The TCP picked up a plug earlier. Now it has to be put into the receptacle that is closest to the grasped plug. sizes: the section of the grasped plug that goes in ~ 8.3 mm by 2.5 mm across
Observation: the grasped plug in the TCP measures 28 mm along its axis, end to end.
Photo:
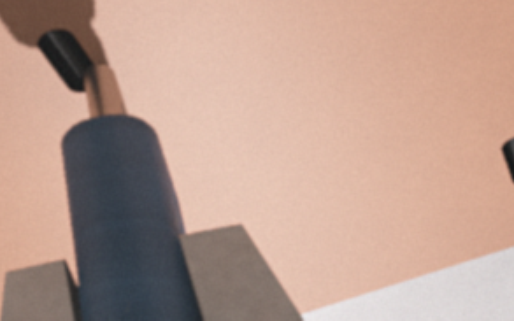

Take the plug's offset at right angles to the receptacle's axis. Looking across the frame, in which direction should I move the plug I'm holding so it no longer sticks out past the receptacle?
To the left.

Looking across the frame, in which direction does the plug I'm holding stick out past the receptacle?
To the right.

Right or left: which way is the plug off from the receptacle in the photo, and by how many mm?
Right, 1.9 mm

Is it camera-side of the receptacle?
No.

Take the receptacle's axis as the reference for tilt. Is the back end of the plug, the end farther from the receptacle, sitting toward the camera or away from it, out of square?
Toward the camera

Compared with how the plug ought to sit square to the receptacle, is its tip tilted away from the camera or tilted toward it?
Away from the camera

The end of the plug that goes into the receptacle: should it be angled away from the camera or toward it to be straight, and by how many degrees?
Toward the camera, 4°

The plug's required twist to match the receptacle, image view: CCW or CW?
CCW

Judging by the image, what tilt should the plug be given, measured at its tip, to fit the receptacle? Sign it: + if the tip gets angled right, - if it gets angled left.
-7°

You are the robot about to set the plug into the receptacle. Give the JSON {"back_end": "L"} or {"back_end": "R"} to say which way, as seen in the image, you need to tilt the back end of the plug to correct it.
{"back_end": "R"}

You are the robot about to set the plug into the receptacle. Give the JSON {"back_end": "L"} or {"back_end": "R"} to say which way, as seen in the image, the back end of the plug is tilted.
{"back_end": "L"}
